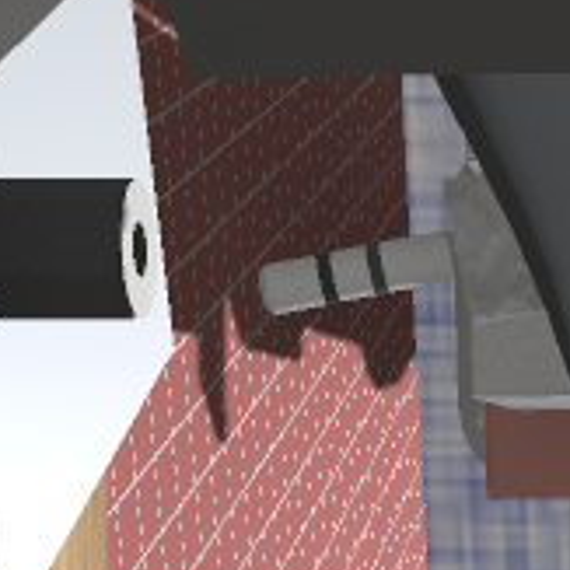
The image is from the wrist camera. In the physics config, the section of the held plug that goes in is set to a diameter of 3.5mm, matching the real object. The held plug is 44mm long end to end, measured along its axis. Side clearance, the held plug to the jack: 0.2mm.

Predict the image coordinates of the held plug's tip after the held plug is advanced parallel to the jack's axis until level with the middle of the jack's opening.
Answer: (149, 291)

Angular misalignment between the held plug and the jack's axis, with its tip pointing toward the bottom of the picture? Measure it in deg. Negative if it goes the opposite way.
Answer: 11

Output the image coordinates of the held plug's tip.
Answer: (262, 291)

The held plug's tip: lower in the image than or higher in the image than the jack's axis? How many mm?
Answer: 3 mm lower

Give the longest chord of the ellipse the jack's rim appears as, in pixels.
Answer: 57

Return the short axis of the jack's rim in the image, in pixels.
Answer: 14

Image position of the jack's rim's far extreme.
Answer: (146, 249)

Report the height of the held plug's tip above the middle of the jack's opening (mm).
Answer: 8

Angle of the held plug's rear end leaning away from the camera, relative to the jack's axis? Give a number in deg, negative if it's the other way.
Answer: 5

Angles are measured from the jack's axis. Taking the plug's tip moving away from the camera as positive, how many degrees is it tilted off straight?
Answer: -5°

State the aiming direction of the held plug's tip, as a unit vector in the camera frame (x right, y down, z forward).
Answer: [-0.98, 0.20, -0.06]

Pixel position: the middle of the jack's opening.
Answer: (139, 249)

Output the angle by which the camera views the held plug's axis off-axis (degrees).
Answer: 84

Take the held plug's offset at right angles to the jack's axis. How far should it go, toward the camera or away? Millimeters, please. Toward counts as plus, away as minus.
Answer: +2 mm

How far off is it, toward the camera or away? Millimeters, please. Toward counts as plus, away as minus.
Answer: -2 mm
